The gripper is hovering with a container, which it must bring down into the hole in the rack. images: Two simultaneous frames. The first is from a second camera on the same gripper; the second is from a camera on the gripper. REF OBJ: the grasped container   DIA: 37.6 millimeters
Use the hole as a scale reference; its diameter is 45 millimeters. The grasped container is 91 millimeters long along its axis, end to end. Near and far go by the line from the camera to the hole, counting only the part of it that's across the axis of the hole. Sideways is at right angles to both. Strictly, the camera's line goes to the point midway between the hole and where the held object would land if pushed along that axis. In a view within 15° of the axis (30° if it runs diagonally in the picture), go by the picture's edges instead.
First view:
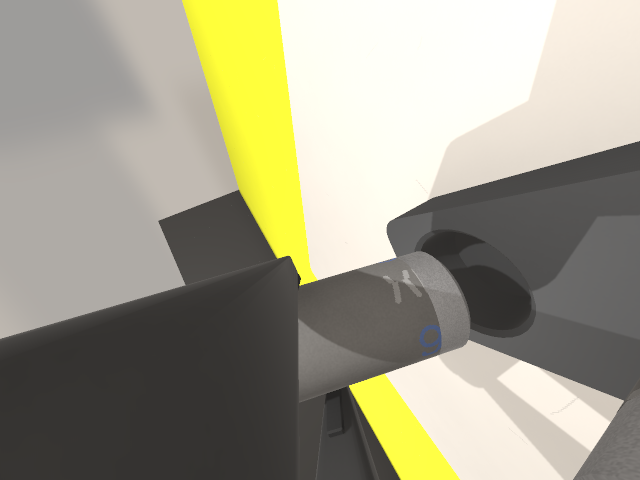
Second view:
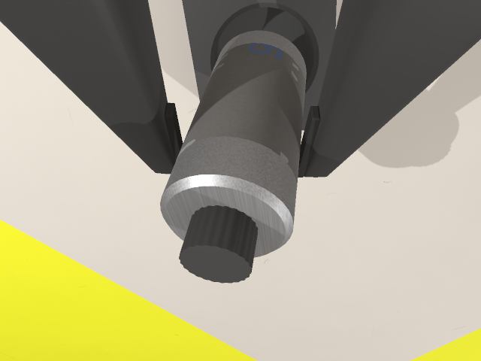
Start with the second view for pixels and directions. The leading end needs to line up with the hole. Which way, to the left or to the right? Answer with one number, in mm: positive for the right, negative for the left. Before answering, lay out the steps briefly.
Leading end at [261, 72], hole at [264, 62]
Gap along the axis ≈ 13.7 mm
Pushed straight in, it lands at [260, 63]
Its miss has a component of 4.2 px to the left
Scale that way ≈ 2.23 px/mm
Offset = 4.2 / 2.23 = 1.9 mm
=> 1.9
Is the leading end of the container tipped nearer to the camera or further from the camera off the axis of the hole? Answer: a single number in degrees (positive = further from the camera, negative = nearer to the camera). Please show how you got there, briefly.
Leading end at [261, 72]
50 mm back along its center line: [241, 153]
If it were straight, that would be at [267, 120]
The difference has a component of 32.2 px further from the camera
At about 2.86 px/mm, that's 32.2 / 2.86 = 11.3 mm
Its back end leans asin(11.3 / 50) = 13° that way, so its leading end points nearer to the camera
=> -13
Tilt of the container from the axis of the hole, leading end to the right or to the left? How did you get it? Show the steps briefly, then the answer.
Leading end at [261, 72]
50 mm back along its center line: [241, 153]
If it were straight, that would be at [267, 120]
The difference has a component of 31.0 px to the left
At about 3.17 px/mm, that's 31.0 / 3.17 = 9.8 mm
Its back end leans asin(9.8 / 50) = 11° that way, so its leading end points to the right
=> right
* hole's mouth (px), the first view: [461, 282]
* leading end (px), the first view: [437, 295]
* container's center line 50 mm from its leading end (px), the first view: [314, 334]
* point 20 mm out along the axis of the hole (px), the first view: [427, 308]
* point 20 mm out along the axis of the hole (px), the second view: [266, 76]
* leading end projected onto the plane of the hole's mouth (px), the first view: [459, 278]
